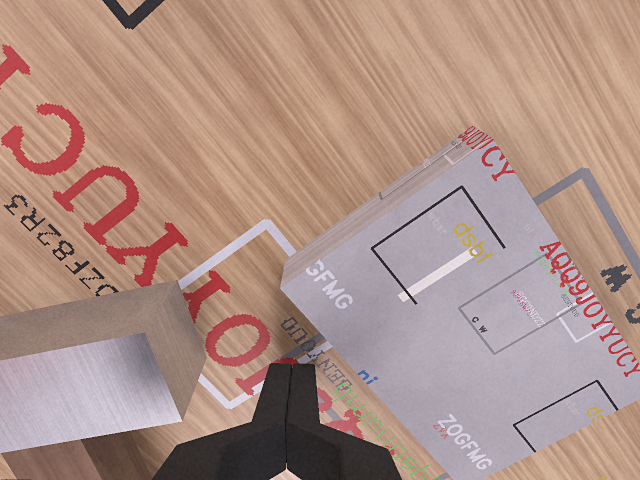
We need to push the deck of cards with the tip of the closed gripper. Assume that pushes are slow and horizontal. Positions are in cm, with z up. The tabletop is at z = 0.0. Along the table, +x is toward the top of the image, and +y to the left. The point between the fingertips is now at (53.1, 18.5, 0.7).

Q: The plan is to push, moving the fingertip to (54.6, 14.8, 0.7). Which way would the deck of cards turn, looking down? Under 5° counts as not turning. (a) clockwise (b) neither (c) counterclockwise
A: b

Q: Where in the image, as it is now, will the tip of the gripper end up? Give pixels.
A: (421, 343)

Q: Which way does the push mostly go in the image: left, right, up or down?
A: right

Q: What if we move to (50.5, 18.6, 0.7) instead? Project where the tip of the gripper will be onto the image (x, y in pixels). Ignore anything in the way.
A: (291, 450)

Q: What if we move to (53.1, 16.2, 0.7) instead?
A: (371, 387)

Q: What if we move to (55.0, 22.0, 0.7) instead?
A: (171, 329)
